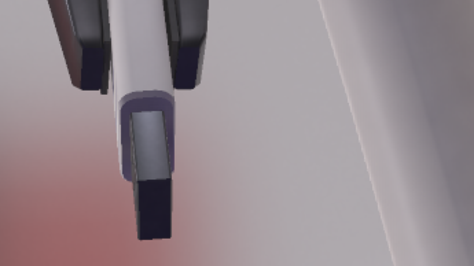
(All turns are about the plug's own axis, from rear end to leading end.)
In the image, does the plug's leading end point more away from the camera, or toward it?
toward
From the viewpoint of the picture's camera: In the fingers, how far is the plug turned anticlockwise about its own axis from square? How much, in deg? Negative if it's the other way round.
5
